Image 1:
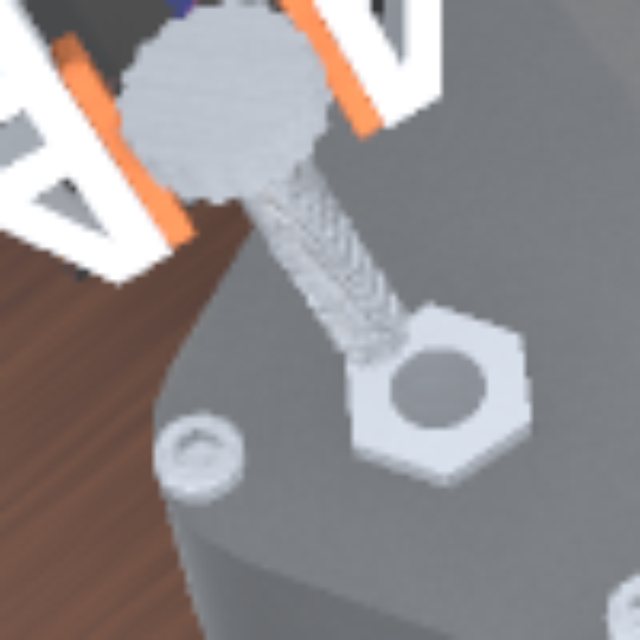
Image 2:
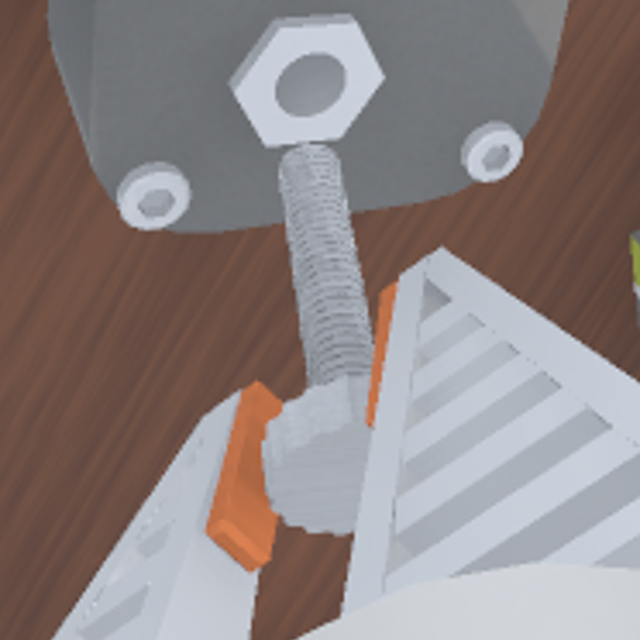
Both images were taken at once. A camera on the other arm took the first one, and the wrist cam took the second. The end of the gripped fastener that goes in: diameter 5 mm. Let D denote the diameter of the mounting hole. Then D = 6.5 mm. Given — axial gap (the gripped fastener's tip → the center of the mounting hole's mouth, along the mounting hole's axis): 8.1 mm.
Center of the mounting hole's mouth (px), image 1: [437, 388]
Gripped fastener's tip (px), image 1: [375, 336]
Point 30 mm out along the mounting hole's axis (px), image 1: [400, 116]
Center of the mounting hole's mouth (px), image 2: [311, 85]
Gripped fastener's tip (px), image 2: [308, 164]
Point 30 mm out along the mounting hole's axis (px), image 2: [452, 313]
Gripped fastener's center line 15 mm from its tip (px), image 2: [332, 306]
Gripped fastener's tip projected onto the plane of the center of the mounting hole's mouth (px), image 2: [278, 111]
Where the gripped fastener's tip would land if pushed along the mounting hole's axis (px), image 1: [386, 403]
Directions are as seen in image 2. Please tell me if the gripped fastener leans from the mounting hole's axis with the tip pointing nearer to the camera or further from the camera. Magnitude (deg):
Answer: 1° nearer
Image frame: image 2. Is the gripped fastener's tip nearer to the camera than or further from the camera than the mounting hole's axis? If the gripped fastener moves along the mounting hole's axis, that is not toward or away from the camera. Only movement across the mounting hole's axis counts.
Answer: Further
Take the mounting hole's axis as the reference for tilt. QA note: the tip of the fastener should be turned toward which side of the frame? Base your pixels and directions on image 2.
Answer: Left
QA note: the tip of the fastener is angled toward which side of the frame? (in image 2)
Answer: Right
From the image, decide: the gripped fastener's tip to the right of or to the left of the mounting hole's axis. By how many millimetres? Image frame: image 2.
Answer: 4 mm left
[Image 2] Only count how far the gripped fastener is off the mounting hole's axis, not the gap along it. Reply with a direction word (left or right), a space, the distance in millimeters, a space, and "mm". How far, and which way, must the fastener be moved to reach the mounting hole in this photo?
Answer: right 4 mm
